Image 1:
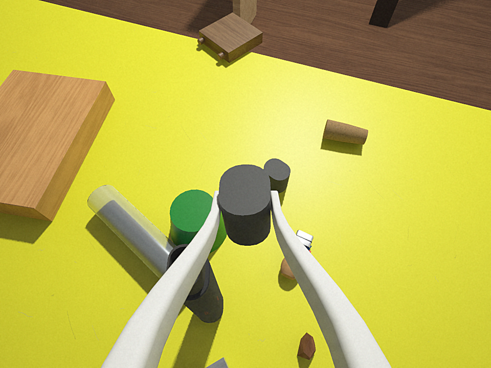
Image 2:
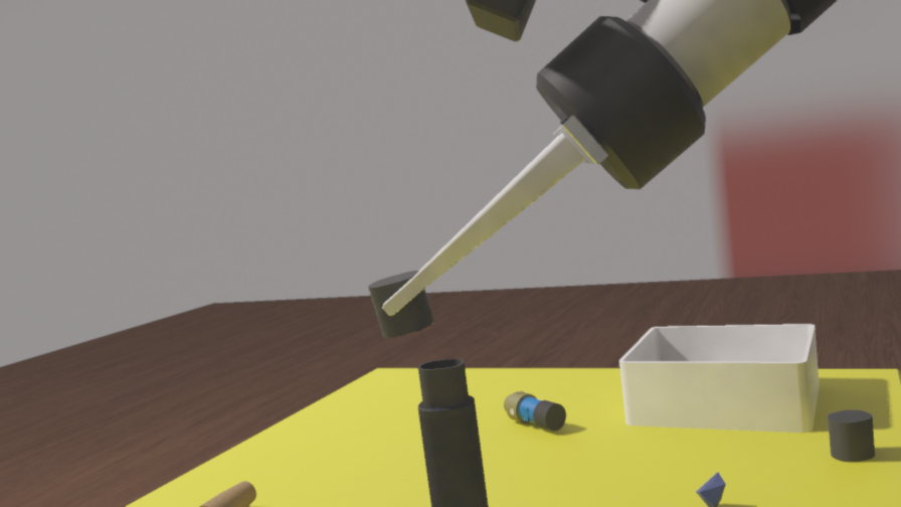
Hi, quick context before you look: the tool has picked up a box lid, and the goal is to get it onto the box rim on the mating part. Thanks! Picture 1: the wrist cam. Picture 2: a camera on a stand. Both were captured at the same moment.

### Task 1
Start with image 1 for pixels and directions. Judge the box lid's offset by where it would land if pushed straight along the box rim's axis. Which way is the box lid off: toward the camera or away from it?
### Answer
Away from the camera, 8.3 mm.
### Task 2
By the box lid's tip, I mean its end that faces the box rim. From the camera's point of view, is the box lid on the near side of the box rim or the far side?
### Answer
The far side.
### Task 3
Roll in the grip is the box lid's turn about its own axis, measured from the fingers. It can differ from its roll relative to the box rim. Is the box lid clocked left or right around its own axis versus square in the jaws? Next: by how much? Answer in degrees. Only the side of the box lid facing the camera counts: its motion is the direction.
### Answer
0°
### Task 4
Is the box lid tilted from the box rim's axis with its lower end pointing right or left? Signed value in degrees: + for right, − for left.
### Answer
1
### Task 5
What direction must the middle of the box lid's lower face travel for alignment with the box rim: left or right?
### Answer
Left
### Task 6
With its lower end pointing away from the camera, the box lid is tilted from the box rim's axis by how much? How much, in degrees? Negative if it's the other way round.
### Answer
-9
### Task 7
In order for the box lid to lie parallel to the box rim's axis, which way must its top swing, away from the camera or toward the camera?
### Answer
Toward
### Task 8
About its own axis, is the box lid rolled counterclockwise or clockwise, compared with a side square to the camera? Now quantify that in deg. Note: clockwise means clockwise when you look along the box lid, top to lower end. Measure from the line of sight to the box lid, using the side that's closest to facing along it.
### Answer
Clockwise, 5°
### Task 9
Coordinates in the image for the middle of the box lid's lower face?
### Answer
[248, 221]
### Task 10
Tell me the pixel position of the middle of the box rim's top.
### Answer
[183, 265]
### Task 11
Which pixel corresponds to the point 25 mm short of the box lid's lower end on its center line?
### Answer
[244, 188]
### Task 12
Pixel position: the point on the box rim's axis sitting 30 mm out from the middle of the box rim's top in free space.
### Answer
[170, 244]
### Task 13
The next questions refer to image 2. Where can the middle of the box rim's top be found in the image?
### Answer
[441, 364]
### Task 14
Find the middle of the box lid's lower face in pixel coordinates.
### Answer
[409, 328]
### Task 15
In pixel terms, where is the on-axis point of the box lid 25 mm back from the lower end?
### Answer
[394, 279]
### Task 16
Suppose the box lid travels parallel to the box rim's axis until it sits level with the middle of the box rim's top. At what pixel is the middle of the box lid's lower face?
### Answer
[412, 351]
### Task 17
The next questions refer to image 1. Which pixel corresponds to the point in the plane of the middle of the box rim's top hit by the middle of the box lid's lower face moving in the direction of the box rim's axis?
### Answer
[248, 230]
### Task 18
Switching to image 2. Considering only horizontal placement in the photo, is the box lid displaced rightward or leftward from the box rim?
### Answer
It's displaced leftward.
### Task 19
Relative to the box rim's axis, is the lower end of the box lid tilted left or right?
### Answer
Right
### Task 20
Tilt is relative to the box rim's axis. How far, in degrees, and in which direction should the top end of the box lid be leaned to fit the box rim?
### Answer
9° to the right
